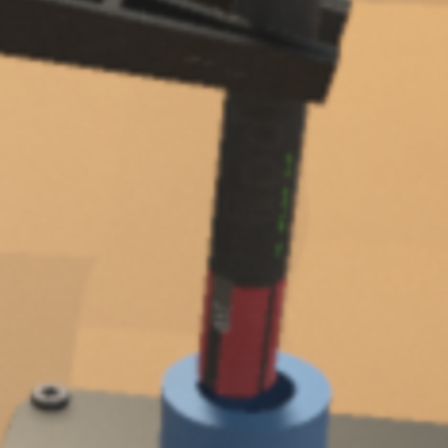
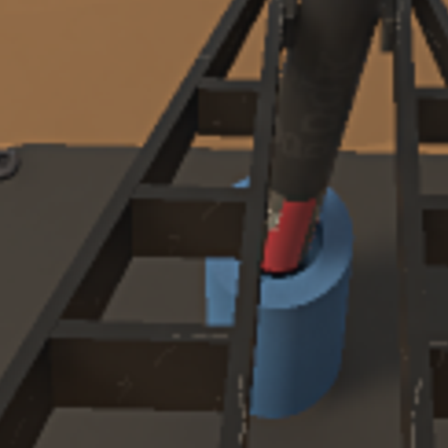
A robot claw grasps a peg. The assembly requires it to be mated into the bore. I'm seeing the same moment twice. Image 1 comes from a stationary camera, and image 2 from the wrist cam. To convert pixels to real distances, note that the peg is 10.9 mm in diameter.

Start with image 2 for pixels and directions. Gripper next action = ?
Tilt the peg's rear end 8° to the left and 3° nearer to the camera, pivoting on its tip. Move the peg 1.7 mm further from the camera. Then guide it straight in.
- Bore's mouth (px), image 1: [246, 387]
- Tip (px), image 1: [235, 378]
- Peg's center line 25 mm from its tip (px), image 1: [251, 229]
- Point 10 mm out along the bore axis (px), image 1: [250, 323]
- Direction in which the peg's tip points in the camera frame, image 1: [-0.07, 0.73, 0.67]
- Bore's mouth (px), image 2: [279, 236]
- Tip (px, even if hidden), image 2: [274, 243]
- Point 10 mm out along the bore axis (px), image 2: [280, 201]
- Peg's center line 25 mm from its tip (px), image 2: [301, 145]
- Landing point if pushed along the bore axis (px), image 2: [274, 246]
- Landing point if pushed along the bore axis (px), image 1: [234, 383]
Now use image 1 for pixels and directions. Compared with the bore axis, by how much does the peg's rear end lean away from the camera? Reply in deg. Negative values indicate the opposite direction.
-8
